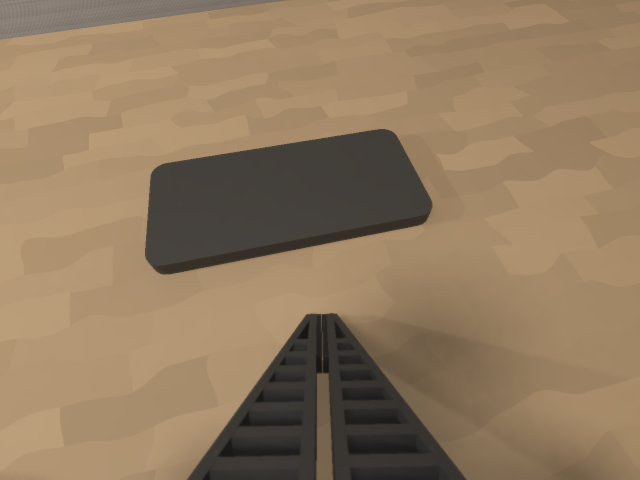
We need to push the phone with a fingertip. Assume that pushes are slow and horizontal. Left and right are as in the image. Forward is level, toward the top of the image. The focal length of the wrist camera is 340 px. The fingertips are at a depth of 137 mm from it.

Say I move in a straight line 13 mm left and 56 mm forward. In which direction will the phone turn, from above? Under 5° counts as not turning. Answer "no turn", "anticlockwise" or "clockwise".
no turn
